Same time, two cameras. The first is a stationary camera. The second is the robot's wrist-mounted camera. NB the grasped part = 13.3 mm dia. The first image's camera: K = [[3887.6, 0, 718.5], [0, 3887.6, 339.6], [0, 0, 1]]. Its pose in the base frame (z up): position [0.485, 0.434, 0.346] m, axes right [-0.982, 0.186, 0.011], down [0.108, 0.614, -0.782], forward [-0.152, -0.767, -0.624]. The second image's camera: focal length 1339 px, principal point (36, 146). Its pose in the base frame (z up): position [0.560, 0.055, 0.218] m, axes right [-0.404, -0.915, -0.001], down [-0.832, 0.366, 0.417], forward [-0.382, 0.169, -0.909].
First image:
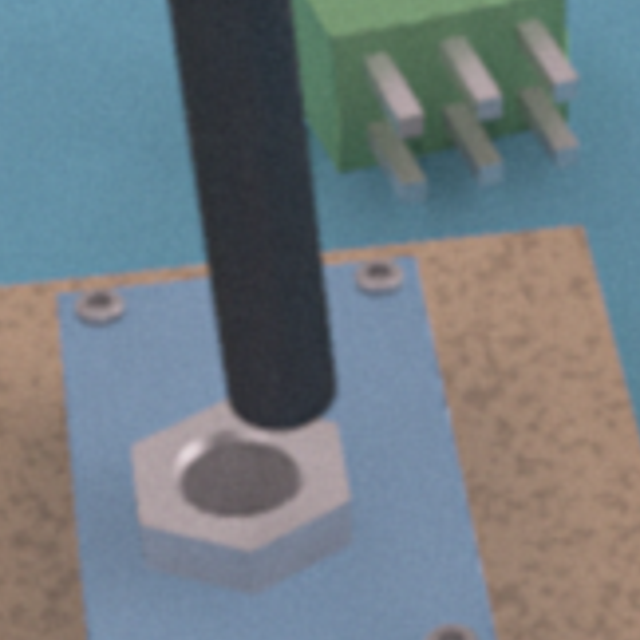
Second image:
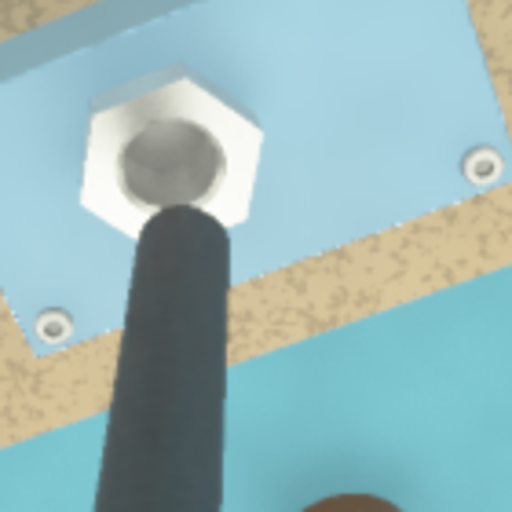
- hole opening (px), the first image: (240, 472)
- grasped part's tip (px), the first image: (282, 390)
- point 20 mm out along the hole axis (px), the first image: (228, 344)
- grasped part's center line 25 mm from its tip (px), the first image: (262, 243)
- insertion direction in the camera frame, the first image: [-0.01, 0.78, 0.62]
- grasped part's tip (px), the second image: (183, 246)
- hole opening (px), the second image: (170, 168)
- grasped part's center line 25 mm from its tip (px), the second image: (173, 344)
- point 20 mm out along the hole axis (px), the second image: (184, 232)
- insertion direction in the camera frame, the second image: [0.00, -0.42, 0.91]
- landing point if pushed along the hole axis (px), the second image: (174, 203)
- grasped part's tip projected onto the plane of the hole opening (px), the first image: (288, 475)
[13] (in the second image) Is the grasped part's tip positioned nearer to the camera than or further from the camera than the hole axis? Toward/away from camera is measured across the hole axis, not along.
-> further
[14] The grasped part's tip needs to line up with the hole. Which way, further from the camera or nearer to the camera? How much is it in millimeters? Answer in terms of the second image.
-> nearer, 6.0 mm
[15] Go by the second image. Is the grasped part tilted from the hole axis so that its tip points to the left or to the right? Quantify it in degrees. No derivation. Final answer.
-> right, 8.4°
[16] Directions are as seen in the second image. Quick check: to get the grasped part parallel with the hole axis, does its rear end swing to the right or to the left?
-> right
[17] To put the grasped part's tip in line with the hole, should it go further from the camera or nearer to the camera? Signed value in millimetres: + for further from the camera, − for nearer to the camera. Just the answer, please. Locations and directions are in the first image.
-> +1.3
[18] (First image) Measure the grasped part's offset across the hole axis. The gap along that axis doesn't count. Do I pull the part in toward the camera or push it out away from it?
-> Push it out away from the camera, 1.3 mm.
